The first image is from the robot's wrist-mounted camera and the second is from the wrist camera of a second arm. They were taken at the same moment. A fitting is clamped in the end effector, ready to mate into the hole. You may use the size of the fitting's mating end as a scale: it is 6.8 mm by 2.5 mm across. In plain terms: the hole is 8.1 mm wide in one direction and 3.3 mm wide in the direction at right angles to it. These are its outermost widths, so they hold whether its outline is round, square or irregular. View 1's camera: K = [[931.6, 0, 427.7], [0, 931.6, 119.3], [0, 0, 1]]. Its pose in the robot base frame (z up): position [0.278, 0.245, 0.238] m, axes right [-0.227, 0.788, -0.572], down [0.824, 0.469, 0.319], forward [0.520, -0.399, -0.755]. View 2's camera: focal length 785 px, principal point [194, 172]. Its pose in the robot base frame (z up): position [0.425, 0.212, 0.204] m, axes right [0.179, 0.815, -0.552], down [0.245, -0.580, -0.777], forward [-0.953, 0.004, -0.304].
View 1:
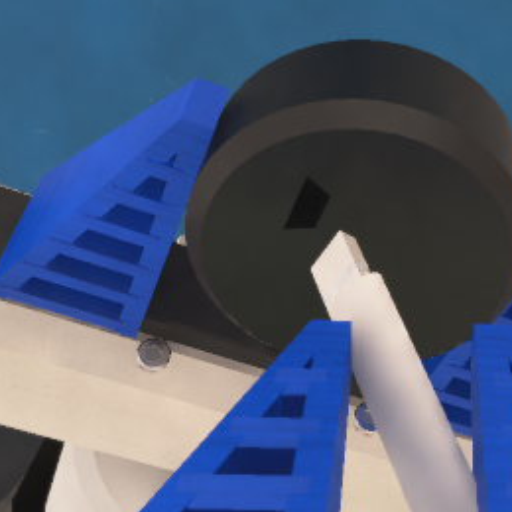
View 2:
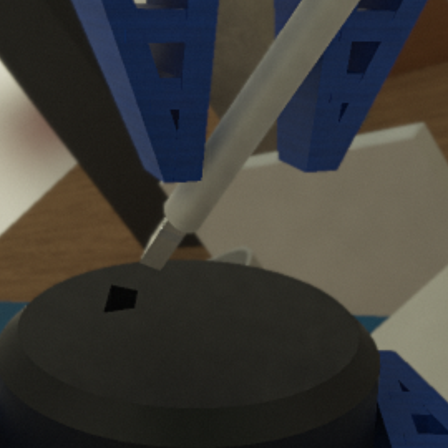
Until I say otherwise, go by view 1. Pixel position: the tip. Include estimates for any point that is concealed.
[334, 249]
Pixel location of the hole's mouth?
[308, 207]
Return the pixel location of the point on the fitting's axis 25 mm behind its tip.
[429, 466]
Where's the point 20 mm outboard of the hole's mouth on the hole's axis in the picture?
[284, 339]
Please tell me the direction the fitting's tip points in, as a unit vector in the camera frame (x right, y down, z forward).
[-0.41, -0.73, 0.55]
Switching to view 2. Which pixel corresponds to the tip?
[154, 256]
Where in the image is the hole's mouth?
[121, 298]
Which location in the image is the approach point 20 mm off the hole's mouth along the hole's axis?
[122, 124]
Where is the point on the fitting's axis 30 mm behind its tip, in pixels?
[310, 29]
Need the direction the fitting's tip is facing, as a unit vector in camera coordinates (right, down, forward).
[-0.53, 0.78, 0.33]
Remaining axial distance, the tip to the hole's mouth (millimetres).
5 mm
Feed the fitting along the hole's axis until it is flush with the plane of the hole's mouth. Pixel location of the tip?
[153, 299]
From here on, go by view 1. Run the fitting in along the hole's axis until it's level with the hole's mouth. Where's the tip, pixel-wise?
[338, 218]
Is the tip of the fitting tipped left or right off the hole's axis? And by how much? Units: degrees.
Left, 27.7°
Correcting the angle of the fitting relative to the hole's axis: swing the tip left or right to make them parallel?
Right
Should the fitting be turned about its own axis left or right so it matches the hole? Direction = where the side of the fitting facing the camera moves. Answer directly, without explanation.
Left
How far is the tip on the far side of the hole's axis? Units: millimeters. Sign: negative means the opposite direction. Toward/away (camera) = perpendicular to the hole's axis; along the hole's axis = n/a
1
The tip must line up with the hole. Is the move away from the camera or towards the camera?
Towards
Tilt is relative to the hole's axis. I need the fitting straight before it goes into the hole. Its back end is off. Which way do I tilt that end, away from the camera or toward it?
Toward the camera.
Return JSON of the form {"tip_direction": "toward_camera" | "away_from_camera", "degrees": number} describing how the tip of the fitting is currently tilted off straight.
{"tip_direction": "toward_camera", "degrees": 15.7}
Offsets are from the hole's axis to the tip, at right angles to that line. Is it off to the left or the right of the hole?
right
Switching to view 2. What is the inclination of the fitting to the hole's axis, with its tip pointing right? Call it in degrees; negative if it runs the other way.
-29.8
